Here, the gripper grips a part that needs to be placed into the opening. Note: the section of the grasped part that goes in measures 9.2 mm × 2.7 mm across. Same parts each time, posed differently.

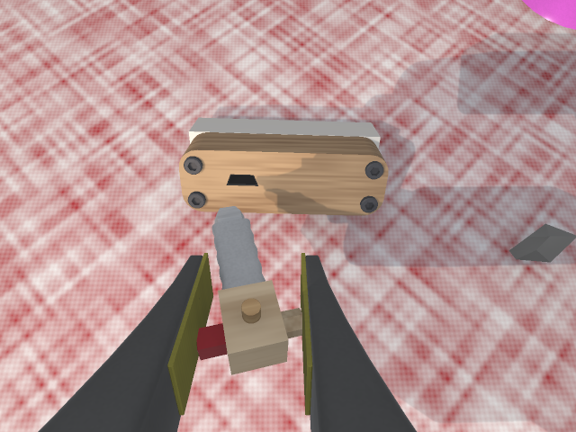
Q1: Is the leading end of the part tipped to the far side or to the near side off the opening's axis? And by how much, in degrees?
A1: near side, 11°

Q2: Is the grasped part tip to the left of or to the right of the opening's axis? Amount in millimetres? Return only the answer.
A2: left, 2.3 mm

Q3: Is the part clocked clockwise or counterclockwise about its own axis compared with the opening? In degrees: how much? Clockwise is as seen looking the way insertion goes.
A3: counterclockwise, 2°

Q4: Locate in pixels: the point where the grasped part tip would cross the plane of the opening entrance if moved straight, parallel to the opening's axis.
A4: (236, 178)

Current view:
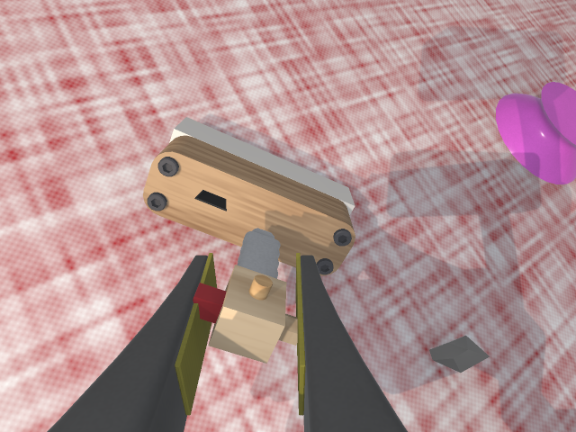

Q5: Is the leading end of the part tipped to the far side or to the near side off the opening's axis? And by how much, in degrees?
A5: far side, 3°

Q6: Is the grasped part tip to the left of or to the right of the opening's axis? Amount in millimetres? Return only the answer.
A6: right, 19.3 mm

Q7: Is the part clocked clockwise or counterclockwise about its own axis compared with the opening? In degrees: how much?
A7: counterclockwise, 3°

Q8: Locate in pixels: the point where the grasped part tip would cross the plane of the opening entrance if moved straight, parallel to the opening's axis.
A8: (265, 218)

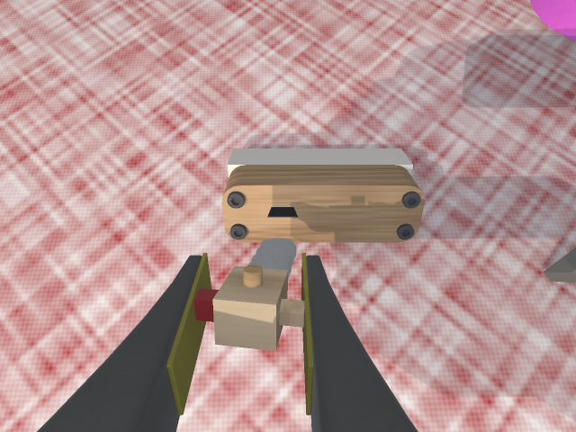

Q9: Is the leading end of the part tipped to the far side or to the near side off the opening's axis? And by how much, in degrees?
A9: far side, 12°

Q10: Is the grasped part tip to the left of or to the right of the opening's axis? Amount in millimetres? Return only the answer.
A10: right, 0.1 mm

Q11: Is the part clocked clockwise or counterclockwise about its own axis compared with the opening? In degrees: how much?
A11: 0°

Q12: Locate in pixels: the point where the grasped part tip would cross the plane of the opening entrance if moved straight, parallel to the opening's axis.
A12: (282, 211)

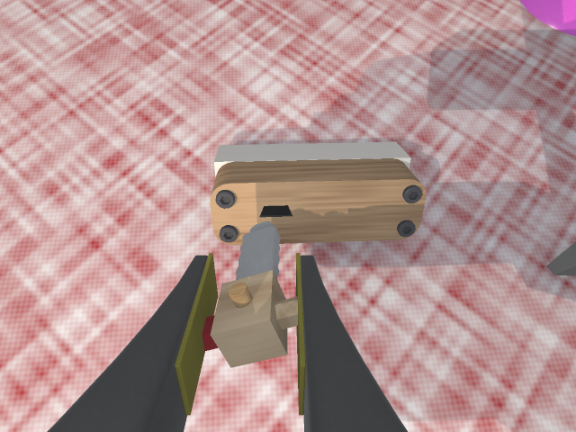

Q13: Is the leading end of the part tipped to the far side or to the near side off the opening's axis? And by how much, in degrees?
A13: 0°

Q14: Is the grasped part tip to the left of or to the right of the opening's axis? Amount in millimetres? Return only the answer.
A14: left, 4.6 mm

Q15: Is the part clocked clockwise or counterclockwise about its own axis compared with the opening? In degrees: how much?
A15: counterclockwise, 19°

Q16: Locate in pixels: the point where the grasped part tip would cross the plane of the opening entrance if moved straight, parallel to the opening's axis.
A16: (262, 210)

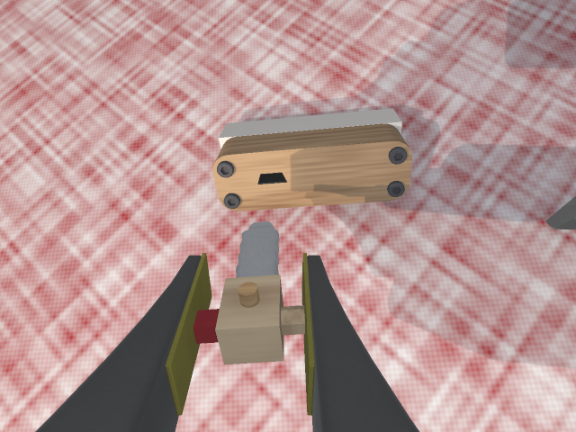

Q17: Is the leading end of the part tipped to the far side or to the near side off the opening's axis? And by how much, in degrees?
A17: far side, 2°

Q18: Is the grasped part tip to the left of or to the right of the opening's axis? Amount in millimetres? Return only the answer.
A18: left, 0.8 mm

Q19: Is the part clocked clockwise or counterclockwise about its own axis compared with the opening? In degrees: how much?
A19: clockwise, 1°

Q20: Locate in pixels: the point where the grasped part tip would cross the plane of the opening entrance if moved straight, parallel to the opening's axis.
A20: (268, 183)
